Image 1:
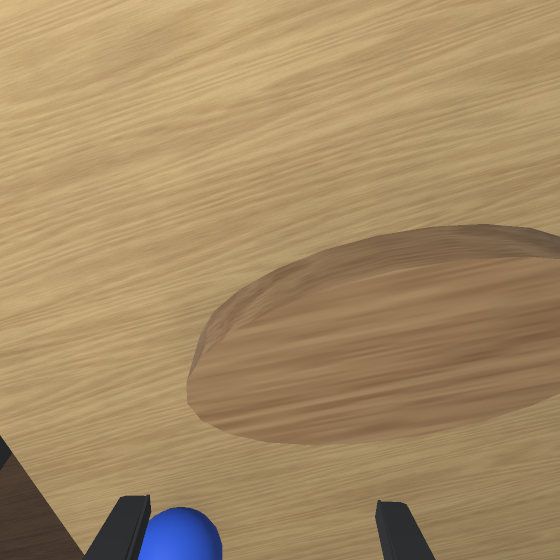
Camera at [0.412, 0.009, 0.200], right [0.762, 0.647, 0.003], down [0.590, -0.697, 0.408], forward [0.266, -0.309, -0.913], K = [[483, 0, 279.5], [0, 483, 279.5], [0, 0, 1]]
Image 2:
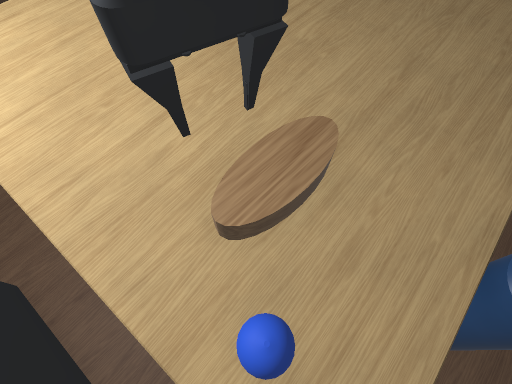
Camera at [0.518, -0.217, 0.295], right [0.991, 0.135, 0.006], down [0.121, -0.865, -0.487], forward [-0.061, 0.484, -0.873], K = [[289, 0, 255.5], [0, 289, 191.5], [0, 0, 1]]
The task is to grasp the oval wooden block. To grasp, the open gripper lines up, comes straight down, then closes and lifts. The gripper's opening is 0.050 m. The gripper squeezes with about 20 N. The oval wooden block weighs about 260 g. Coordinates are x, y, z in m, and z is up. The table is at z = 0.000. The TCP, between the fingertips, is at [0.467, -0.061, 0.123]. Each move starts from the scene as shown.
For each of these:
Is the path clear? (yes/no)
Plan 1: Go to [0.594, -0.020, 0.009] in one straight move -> no
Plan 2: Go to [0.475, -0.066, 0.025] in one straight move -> no
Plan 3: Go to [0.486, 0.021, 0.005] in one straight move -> yes
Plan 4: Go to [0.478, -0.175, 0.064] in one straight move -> yes
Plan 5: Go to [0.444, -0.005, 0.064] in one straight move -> yes
